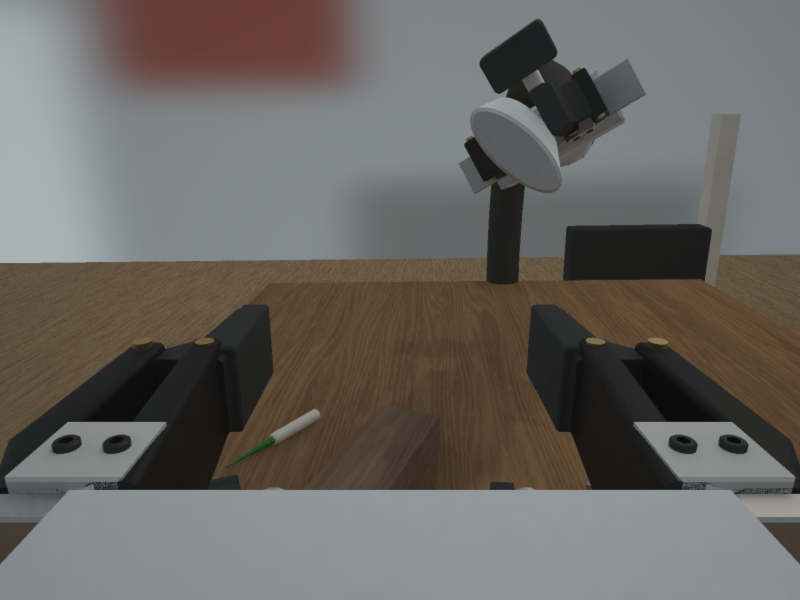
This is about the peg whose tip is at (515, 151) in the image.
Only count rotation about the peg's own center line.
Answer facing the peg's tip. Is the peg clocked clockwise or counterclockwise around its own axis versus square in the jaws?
counterclockwise
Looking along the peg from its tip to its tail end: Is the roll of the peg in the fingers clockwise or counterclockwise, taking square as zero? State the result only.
counterclockwise
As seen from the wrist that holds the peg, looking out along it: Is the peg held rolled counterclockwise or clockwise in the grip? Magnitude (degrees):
18 deg clockwise
